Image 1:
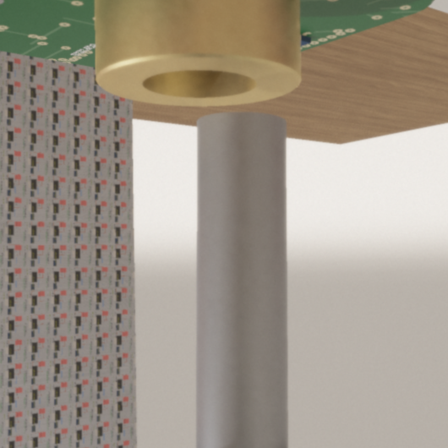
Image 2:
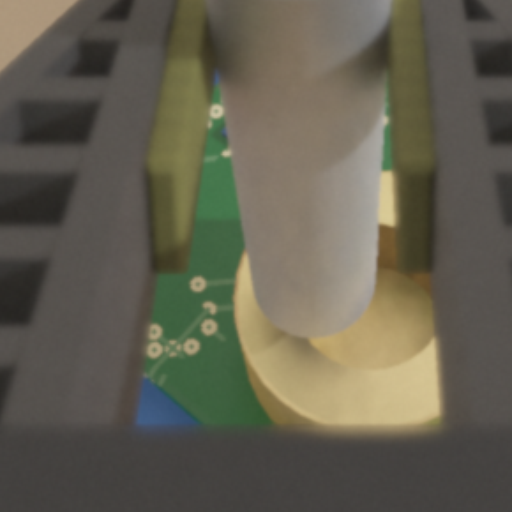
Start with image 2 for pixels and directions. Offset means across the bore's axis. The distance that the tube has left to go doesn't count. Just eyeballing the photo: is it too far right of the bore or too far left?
It's too far left.
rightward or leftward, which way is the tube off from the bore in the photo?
leftward
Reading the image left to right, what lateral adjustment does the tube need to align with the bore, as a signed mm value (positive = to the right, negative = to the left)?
+6.2 mm
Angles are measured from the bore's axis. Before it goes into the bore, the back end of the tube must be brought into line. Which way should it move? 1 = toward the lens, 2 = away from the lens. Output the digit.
2
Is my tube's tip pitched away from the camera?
Yes.
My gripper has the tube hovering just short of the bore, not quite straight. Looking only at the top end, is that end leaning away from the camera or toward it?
Toward the camera.
